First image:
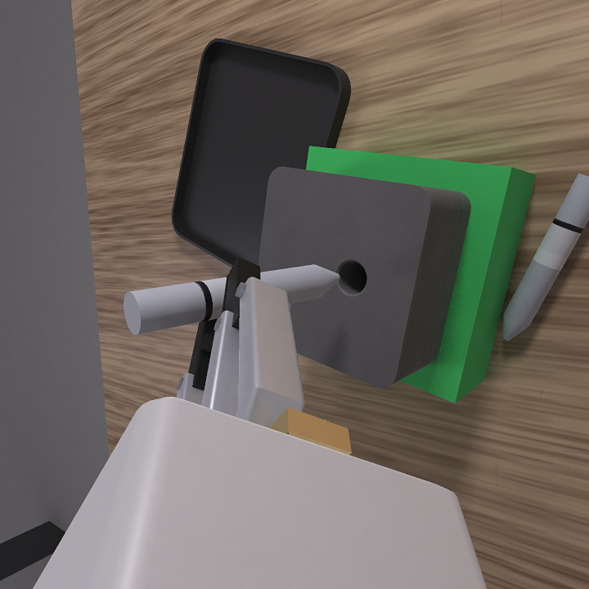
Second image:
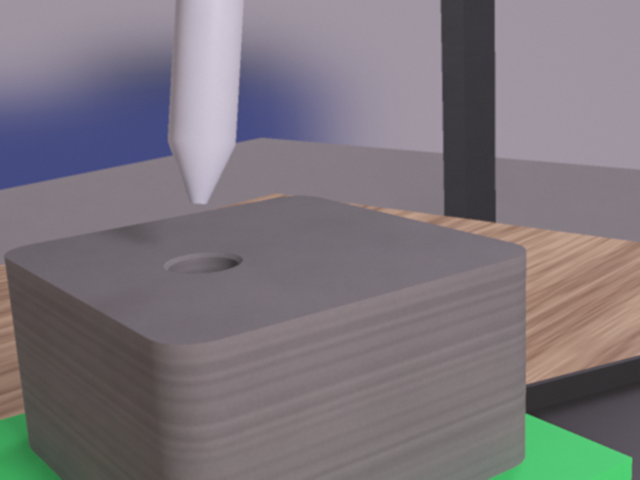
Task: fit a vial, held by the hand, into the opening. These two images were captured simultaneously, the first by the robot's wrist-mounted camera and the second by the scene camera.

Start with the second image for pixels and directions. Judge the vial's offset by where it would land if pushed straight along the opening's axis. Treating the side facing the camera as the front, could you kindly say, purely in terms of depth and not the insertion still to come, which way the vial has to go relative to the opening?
Toward the back
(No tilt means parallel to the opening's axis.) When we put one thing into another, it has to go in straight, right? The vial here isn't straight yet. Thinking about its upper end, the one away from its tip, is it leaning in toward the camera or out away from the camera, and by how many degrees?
Out away from the camera, 10.4 degrees.
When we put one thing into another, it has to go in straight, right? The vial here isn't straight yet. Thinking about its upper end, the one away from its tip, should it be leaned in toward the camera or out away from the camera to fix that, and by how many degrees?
In toward the camera, 10.4 degrees.
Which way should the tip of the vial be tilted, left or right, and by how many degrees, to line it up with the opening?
Right, 7.7 degrees
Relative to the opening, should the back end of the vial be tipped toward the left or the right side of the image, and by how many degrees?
Toward the left side, 7.7 degrees
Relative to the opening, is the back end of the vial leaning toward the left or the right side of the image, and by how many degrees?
Toward the right side, 7.7 degrees
